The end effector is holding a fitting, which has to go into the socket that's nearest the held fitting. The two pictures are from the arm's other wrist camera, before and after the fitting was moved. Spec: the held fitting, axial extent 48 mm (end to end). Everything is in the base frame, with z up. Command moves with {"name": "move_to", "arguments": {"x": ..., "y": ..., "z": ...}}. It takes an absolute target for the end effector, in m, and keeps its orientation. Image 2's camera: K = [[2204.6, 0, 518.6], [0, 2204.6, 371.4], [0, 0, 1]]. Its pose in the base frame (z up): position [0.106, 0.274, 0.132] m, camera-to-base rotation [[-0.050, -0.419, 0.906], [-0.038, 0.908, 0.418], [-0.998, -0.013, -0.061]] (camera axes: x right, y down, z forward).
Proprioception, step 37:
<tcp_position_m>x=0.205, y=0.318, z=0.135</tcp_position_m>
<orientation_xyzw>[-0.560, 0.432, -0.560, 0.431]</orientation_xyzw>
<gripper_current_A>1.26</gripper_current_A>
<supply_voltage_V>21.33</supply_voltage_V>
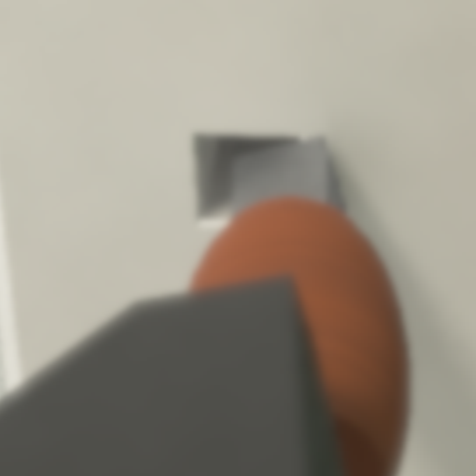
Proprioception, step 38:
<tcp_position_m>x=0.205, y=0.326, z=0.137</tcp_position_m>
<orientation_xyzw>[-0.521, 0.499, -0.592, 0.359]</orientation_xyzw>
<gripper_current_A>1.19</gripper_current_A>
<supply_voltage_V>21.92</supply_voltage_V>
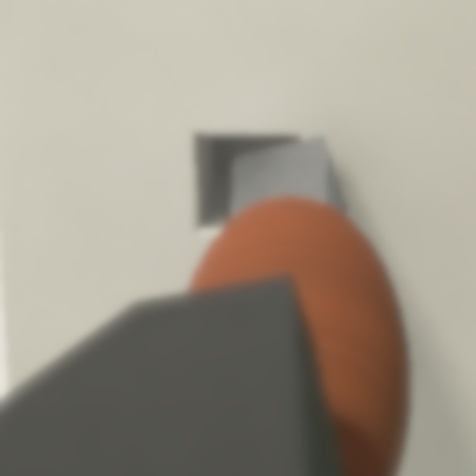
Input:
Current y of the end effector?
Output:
0.326
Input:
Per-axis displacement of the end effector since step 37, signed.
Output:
x=0.000, y=0.008, z=0.002
